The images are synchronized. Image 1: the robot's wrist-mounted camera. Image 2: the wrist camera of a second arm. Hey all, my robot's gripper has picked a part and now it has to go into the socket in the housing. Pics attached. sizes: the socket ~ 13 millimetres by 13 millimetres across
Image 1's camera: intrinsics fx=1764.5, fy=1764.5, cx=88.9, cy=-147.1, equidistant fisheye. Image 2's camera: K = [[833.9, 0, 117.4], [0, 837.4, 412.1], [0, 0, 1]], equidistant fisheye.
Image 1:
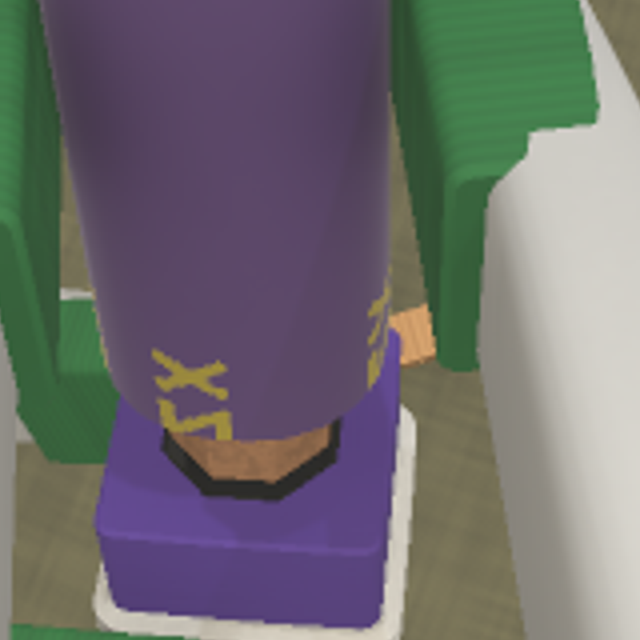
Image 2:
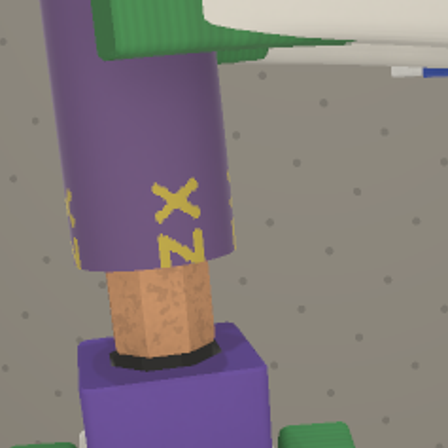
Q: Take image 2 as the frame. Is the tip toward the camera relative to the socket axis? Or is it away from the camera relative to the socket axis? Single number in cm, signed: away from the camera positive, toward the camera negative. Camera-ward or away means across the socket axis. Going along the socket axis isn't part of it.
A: 0.01
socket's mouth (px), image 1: (252, 425)
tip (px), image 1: (253, 417)
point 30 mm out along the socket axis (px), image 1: (231, 172)
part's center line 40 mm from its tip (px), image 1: (221, 50)
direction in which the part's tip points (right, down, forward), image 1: [0.12, 0.80, 0.59]
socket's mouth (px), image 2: (164, 352)
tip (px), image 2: (164, 342)
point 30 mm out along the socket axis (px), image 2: (137, 112)
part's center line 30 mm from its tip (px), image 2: (136, 102)
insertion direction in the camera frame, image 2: [0.12, 0.93, 0.35]
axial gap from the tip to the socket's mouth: 0.13 cm
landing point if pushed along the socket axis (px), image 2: (165, 351)
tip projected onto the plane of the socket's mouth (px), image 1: (254, 426)
